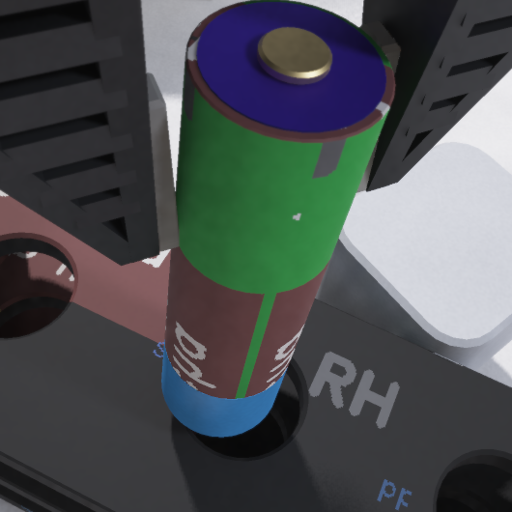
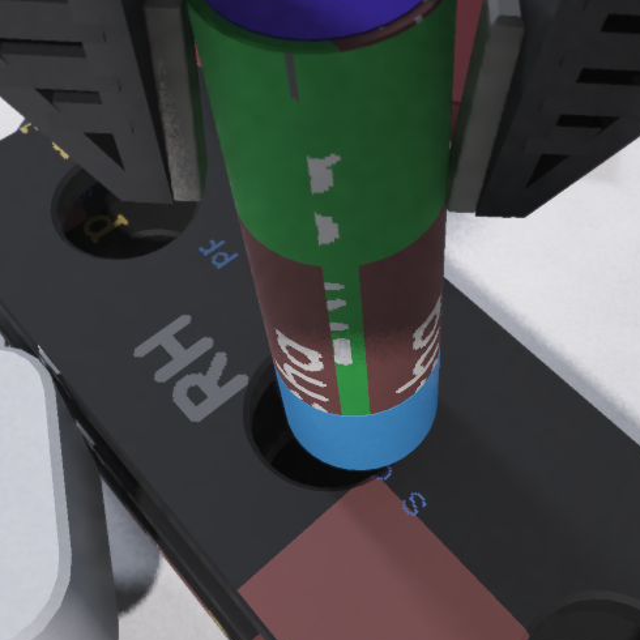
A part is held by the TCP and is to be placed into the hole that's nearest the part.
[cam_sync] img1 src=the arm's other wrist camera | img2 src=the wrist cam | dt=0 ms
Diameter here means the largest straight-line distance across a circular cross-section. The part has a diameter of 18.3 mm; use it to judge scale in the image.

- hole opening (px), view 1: (243, 394)
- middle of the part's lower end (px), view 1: (220, 381)
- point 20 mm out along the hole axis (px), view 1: (253, 341)
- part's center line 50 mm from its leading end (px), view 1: (267, 175)
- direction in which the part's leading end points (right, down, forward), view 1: [-0.17, 0.60, 0.78]
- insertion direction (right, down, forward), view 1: [-0.12, 0.58, 0.81]
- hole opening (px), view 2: (329, 407)
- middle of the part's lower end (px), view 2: (361, 398)
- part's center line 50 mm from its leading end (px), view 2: (333, 110)
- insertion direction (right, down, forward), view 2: [-0.02, 0.61, 0.79]
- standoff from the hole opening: 5.6 mm
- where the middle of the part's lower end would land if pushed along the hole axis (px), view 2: (360, 418)
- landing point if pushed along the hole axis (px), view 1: (218, 394)
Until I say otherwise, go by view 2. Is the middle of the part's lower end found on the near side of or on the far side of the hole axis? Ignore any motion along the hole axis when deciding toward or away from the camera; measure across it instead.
near side
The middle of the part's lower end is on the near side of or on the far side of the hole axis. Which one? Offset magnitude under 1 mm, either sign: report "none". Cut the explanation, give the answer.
near side
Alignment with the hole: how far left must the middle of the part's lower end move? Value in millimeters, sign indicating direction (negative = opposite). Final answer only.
3.8
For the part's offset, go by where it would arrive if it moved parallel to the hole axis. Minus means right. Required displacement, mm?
3.8 mm
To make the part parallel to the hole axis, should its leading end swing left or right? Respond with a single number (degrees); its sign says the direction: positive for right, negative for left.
-3.4
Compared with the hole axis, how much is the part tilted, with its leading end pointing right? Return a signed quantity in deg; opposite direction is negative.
3.4
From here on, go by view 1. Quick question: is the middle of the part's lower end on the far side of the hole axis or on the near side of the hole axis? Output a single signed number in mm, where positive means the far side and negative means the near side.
-0.6
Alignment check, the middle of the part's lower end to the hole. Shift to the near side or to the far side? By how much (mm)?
far side, 0.6 mm
